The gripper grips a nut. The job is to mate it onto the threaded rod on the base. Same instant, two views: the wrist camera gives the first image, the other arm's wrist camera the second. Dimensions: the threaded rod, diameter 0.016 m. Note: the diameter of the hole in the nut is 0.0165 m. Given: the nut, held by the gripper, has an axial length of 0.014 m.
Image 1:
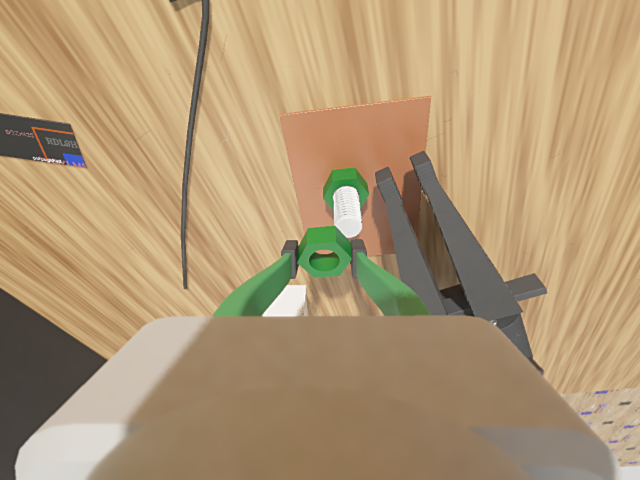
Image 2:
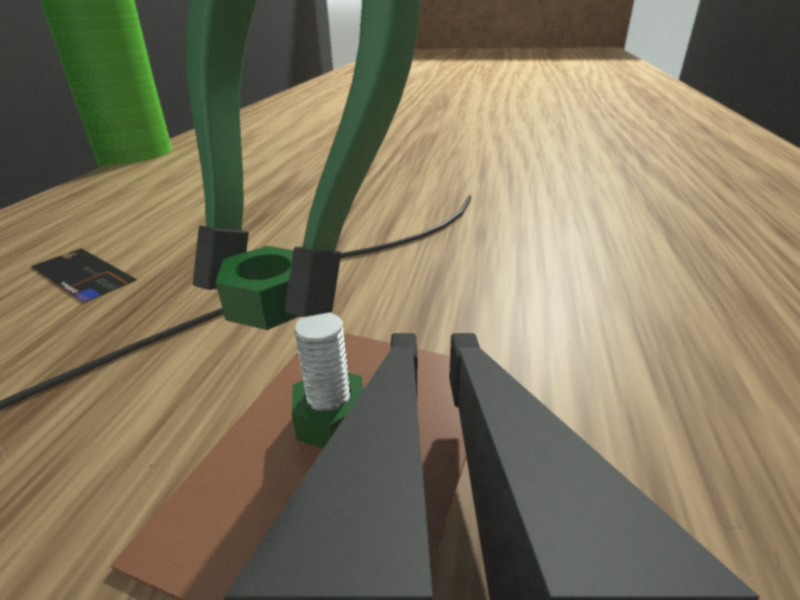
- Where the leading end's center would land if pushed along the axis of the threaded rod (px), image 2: [274, 322]
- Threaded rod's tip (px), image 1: [348, 228]
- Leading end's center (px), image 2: [270, 304]

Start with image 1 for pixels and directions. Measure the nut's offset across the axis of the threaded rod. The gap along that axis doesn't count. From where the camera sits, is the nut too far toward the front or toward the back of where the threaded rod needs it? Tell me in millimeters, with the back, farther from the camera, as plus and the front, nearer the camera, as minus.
+5 mm

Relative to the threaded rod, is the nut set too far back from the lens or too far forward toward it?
Too far back from the lens, 5 mm.
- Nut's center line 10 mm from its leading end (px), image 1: [324, 256]
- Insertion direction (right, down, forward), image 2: [0.02, 0.84, 0.54]
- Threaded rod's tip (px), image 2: [318, 324]
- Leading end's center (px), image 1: [324, 243]
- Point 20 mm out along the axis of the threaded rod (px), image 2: [310, 270]
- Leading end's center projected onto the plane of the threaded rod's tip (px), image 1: [324, 235]
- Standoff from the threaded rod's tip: 7 mm

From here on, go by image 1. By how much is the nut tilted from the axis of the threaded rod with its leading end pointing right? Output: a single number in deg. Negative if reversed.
0
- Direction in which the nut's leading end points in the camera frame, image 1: [0.01, -0.67, 0.74]
